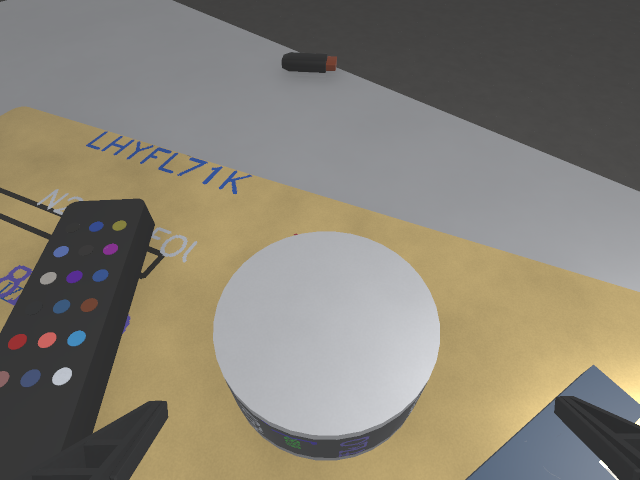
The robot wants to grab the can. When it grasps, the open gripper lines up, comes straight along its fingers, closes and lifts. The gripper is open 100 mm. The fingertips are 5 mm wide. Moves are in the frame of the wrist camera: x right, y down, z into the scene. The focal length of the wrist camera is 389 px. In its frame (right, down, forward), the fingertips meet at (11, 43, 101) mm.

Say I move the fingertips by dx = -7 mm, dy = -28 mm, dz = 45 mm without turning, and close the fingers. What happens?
The fingers miss it, and close on air.
